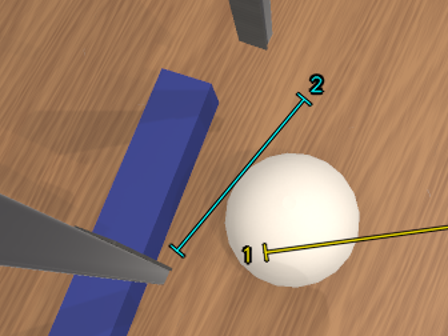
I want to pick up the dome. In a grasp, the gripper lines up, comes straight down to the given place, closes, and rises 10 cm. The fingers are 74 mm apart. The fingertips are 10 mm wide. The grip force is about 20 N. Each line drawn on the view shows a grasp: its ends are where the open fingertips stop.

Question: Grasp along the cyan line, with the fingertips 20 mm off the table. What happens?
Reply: A finger catches its edge, and pushes it aside.
